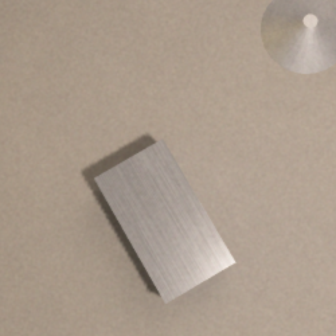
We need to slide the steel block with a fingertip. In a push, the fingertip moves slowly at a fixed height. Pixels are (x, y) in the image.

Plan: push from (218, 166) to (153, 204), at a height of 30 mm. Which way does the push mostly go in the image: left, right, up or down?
left

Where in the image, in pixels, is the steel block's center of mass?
(165, 221)

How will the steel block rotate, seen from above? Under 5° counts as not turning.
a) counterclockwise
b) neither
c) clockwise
a
